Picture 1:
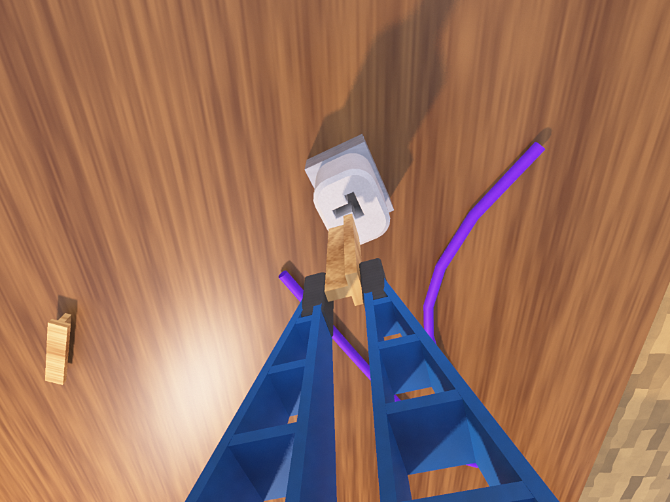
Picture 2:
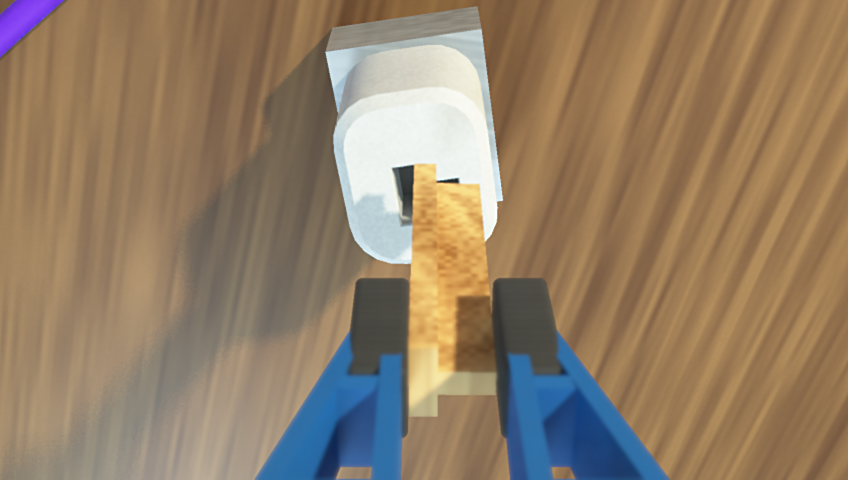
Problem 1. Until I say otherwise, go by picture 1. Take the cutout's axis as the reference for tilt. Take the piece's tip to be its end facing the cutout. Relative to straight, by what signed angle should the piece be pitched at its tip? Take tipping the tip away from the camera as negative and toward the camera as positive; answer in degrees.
+3°

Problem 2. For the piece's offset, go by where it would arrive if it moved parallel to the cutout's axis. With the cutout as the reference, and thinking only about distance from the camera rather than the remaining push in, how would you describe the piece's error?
Further from the camera than the target

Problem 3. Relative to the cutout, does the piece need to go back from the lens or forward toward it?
Forward toward the lens, 4 mm.

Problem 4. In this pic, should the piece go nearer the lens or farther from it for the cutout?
Nearer

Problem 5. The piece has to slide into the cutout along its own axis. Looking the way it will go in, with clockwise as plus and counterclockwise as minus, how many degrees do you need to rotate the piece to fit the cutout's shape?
-9°

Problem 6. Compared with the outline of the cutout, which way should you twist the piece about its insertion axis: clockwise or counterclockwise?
Twist it counterclockwise.

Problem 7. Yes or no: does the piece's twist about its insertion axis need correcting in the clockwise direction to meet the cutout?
No

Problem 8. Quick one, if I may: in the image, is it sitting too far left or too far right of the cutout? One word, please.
left

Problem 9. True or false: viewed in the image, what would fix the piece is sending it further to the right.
True
